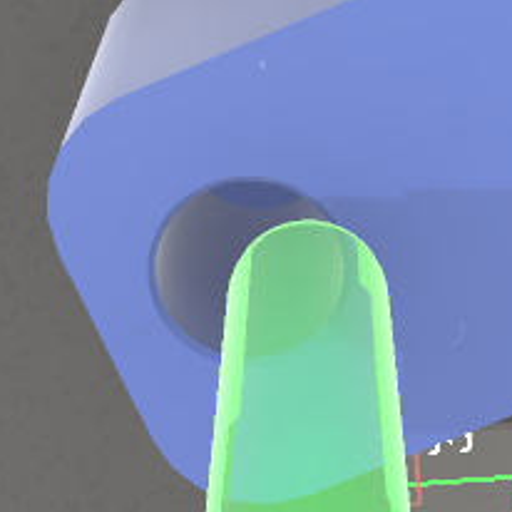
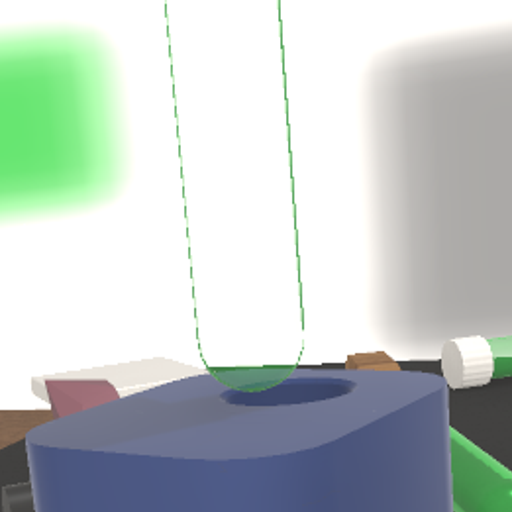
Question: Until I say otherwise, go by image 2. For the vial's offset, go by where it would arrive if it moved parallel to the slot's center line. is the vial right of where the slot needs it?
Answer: no

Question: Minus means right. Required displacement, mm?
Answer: -4.6 mm

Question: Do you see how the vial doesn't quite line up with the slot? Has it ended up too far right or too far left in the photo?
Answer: It's ended up too far left.

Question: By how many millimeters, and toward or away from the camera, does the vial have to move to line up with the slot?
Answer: 3.7 mm away from the camera.

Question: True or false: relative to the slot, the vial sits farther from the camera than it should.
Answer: False
